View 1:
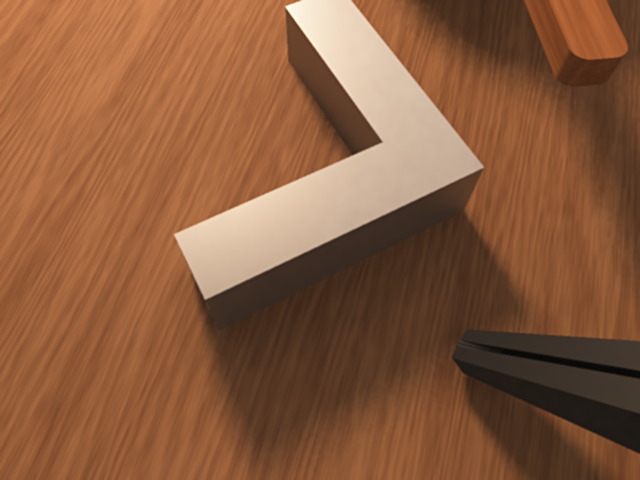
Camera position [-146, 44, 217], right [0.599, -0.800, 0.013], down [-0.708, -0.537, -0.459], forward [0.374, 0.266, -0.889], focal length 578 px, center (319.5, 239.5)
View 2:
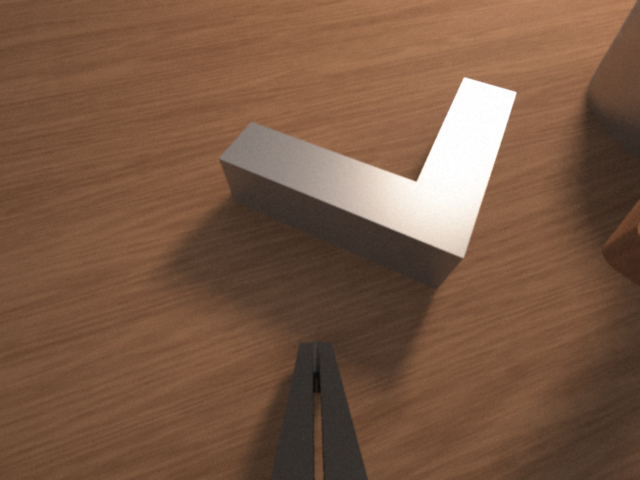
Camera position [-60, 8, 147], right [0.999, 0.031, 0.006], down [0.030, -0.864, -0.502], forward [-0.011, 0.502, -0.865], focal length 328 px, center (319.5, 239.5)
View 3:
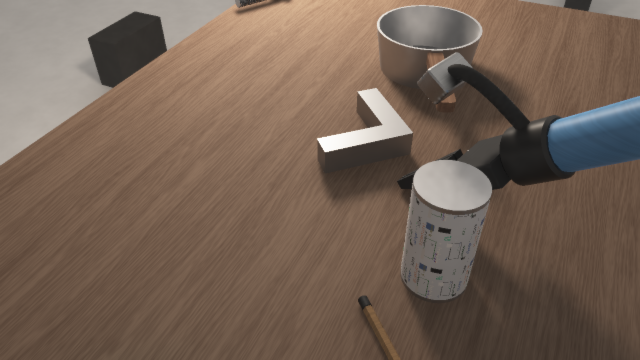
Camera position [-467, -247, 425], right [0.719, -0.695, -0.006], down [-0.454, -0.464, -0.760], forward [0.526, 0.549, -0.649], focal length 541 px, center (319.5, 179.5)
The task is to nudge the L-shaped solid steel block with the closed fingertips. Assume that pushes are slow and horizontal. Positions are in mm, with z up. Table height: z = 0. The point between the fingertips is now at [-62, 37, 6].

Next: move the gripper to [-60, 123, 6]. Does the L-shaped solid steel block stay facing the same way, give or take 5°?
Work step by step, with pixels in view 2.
The push goes from [315, 350] to [324, 188].
In view 2, it goes mostly up.
The center of mass is at [393, 182]. Projected to the push's height, it's at [389, 195].
The push's line passes left of the center of mass.
Pushing up, left of the center of mass, turns it clockwise.
Answer: No.

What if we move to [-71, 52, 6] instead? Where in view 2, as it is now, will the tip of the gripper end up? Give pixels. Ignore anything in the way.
[296, 314]

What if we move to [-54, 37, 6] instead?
[336, 351]
